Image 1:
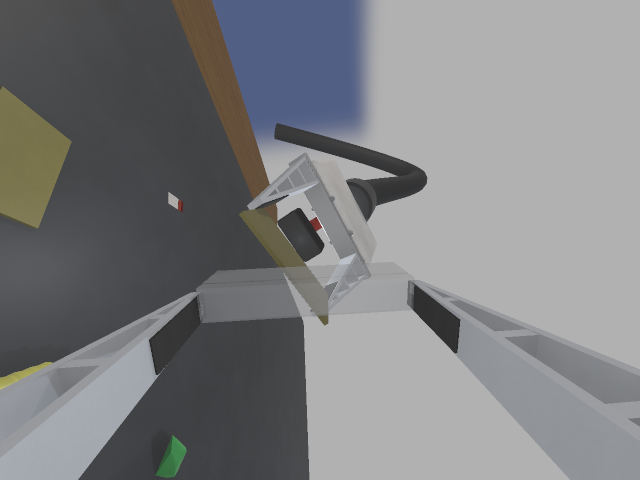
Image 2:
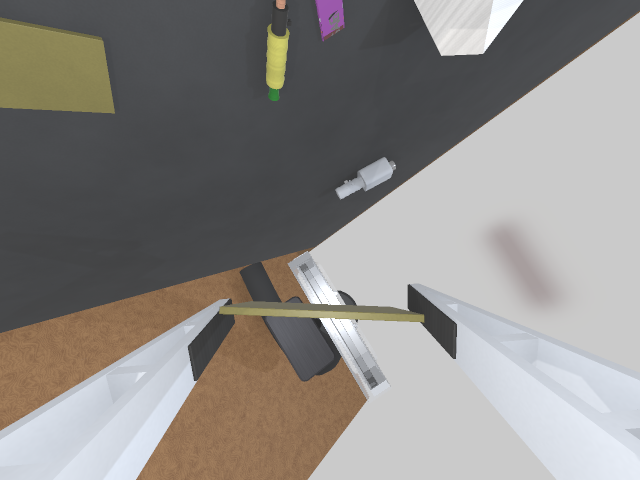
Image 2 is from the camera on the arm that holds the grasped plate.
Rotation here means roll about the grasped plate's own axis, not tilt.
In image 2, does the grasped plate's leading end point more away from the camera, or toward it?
away

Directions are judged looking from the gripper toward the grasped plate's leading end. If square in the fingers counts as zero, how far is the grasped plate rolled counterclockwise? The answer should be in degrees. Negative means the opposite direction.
-7
